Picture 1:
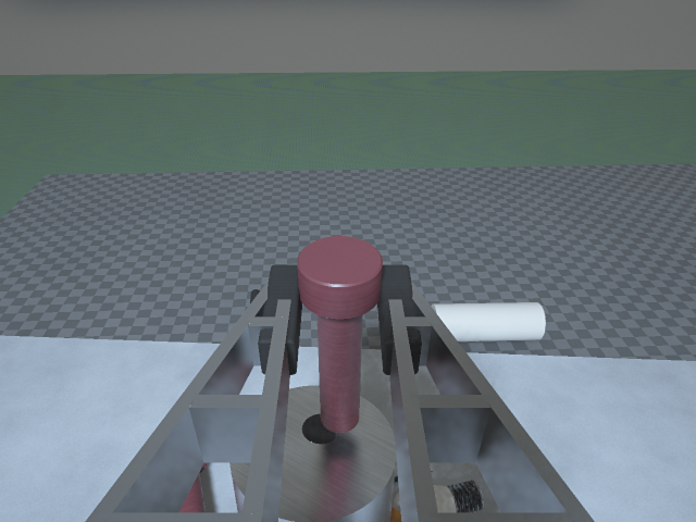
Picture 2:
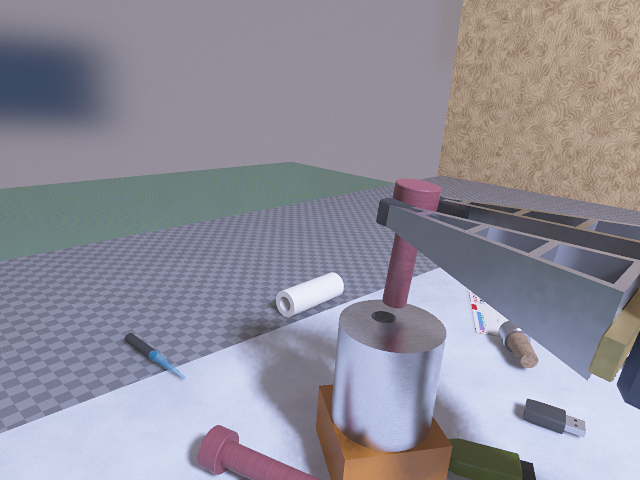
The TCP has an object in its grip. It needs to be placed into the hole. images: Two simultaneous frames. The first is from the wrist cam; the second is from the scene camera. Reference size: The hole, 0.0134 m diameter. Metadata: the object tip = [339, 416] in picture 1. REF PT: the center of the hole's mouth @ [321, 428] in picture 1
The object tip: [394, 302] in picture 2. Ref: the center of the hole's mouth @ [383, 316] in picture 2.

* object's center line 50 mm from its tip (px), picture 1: [339, 304]
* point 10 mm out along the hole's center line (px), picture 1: [320, 408]
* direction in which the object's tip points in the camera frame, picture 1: [0.00, 0.79, 0.61]
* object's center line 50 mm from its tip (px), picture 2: [412, 215]
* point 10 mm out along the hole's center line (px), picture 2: [385, 300]
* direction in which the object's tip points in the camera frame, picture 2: [-0.12, 0.93, 0.35]
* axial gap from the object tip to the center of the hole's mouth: 0.0073 m
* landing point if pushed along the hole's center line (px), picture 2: [392, 314]
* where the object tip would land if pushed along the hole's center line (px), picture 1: [339, 431]
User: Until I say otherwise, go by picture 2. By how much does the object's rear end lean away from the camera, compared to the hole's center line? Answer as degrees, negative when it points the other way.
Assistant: -3
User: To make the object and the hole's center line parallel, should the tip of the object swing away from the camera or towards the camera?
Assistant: towards
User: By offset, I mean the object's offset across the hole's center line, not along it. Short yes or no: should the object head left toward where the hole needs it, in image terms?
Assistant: Yes
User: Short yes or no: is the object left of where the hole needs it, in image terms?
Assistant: No
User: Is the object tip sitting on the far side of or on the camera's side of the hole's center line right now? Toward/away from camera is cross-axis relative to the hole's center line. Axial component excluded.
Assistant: far side
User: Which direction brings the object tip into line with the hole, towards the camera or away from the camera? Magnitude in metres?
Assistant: towards, 0.0048 m
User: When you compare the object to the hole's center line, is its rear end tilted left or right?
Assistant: right
